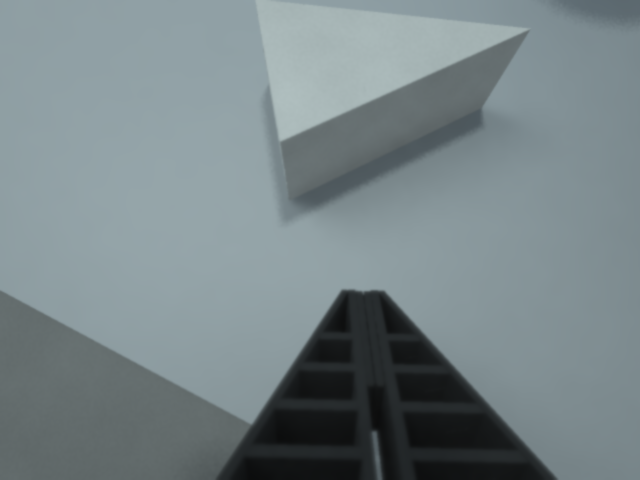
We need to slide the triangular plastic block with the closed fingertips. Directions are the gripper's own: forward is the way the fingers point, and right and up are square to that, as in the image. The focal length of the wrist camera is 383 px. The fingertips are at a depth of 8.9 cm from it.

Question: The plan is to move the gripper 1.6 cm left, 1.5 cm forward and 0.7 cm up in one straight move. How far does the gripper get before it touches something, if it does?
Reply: All the way

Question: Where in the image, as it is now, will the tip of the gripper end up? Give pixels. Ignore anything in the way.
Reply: (296, 251)

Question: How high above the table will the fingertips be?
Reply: 2.2 cm

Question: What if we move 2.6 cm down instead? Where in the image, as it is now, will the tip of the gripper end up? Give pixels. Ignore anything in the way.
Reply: (353, 385)

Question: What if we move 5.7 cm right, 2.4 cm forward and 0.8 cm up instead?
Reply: (564, 234)

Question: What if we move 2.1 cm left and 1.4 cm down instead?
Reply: (271, 353)

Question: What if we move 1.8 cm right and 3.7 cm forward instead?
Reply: (408, 233)
